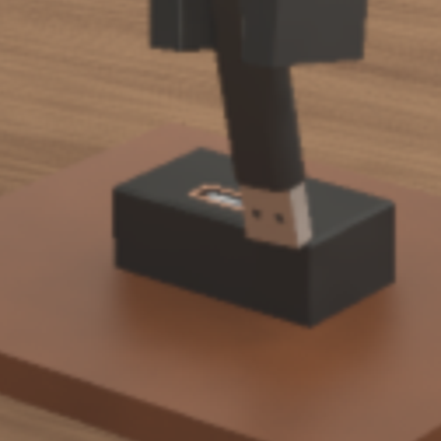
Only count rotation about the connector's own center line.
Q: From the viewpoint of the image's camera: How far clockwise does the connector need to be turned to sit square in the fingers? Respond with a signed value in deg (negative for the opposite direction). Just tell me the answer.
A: 8
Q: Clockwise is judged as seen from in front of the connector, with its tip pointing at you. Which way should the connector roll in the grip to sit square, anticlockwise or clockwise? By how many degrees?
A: anticlockwise, 8°
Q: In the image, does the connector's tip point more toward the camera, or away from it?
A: away
